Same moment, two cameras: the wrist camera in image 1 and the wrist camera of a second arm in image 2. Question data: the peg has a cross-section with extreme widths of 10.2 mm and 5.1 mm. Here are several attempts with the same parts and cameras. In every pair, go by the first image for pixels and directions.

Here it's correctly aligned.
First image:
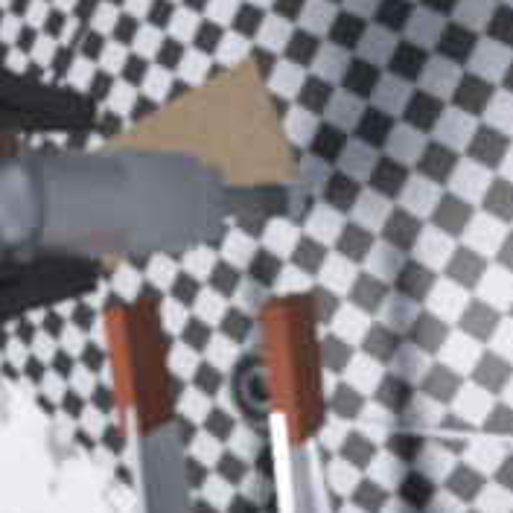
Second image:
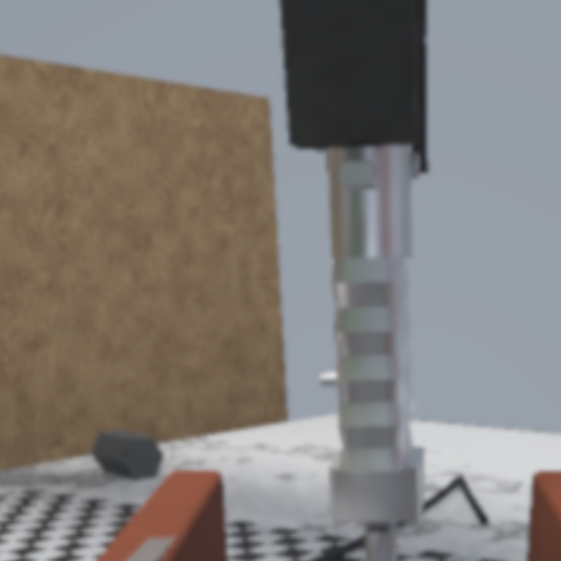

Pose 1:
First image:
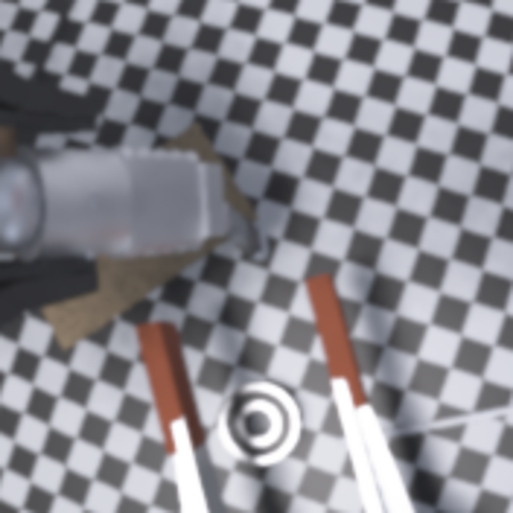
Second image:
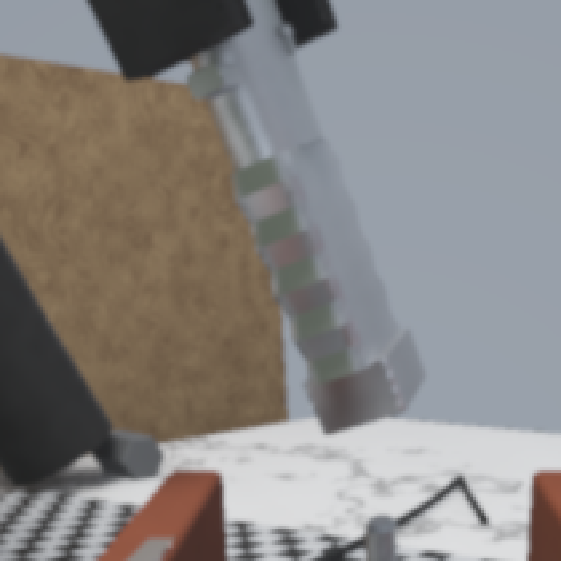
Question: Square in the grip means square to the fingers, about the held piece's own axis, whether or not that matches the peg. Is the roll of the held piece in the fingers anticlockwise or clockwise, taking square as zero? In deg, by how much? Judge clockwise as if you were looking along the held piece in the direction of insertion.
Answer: 4° anticlockwise

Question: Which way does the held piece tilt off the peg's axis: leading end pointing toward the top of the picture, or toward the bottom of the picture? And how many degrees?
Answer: 11° up

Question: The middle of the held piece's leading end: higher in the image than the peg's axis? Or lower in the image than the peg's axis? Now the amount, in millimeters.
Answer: 0.0 mm

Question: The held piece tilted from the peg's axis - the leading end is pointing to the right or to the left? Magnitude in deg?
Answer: 17° right
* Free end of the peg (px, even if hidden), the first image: (218, 214)
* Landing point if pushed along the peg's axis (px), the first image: (218, 214)

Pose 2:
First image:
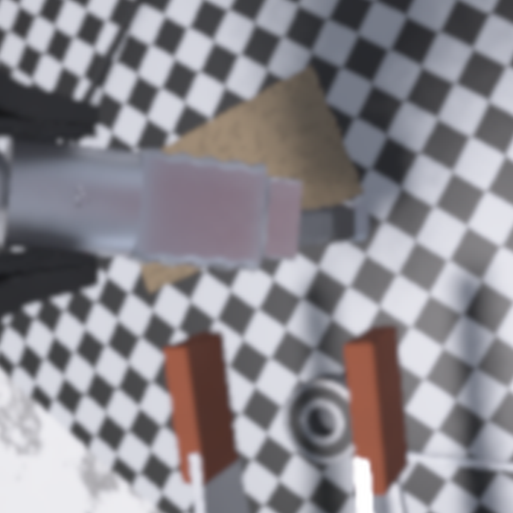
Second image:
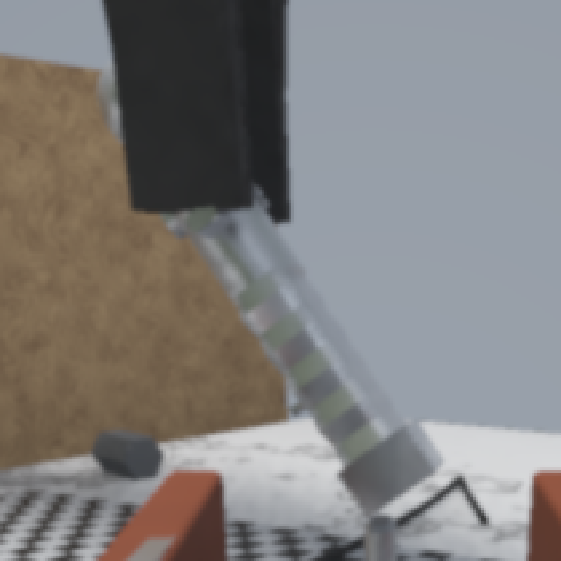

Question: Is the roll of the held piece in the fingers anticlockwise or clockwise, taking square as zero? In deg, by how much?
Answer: 2° anticlockwise

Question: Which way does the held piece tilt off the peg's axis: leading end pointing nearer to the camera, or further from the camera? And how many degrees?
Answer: 33° nearer

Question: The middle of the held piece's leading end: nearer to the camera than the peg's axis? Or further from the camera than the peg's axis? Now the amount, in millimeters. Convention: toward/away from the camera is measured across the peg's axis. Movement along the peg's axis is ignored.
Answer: 4.8 mm nearer

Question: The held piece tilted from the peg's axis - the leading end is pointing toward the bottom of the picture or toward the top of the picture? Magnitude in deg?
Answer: 9° down
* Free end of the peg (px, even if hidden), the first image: (277, 229)
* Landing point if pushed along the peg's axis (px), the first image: (293, 220)

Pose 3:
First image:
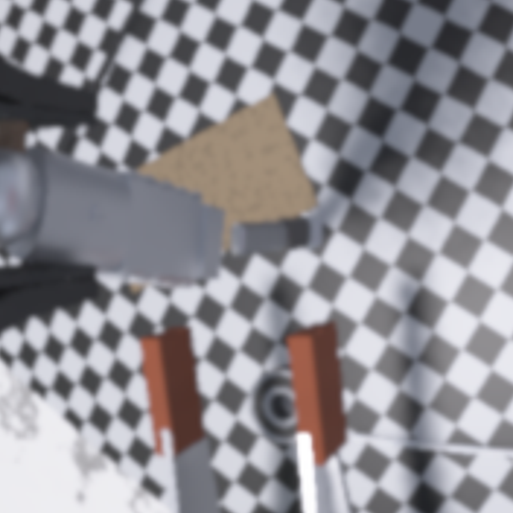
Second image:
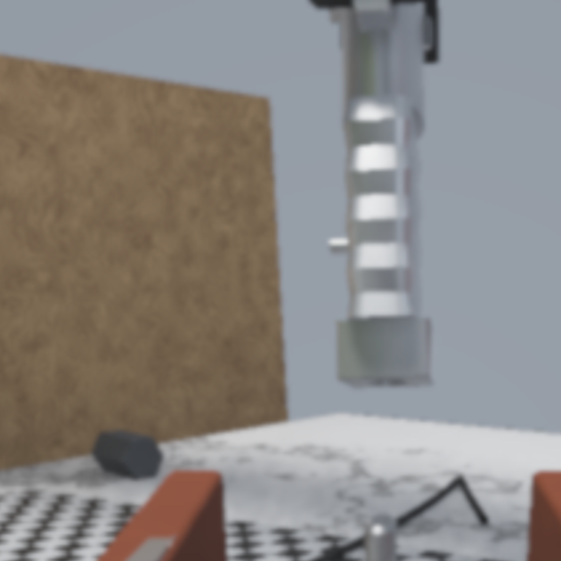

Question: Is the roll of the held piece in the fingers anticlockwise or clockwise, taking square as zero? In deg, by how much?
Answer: 0°

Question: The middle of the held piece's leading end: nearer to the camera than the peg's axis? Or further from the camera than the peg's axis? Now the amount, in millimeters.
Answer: 2.0 mm nearer

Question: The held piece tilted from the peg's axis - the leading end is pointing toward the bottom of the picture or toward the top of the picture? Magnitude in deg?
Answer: 10° down
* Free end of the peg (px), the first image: (235, 239)
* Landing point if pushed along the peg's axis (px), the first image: (241, 239)
